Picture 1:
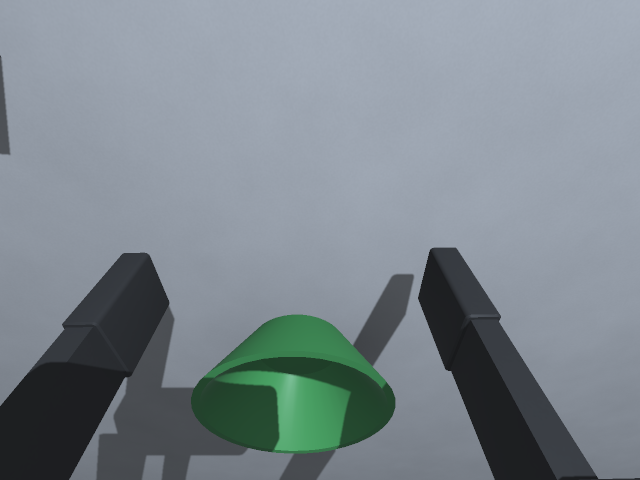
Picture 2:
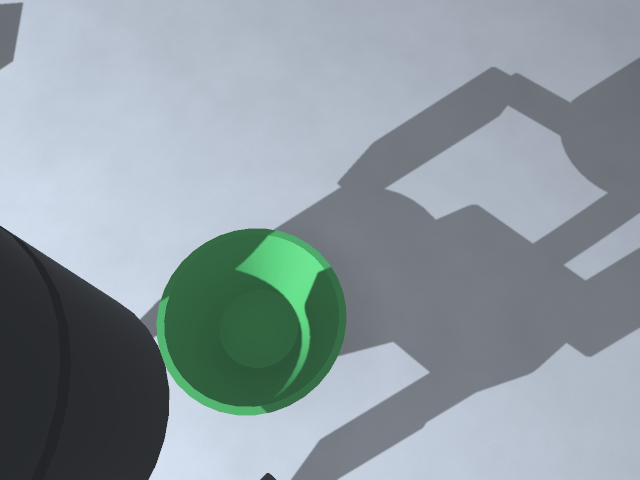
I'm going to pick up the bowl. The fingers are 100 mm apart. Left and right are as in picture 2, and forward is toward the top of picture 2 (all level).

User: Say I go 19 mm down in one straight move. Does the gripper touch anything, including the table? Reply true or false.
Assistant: true
